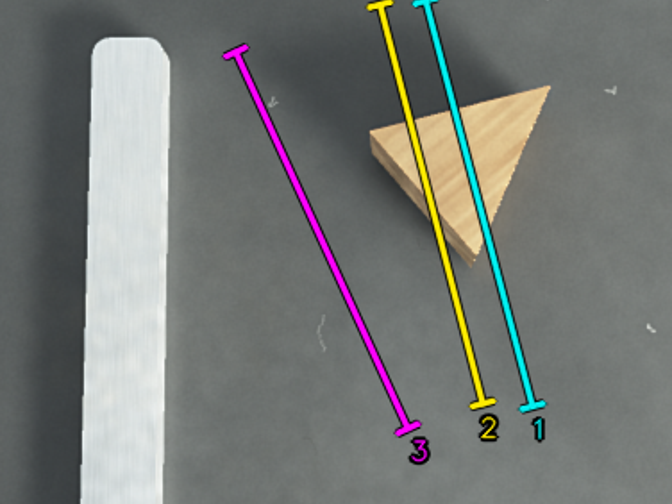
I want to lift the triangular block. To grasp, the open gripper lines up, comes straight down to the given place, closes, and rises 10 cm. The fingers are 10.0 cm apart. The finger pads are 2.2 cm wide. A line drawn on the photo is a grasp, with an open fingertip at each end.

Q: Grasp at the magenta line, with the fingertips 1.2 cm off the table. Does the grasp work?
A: No.
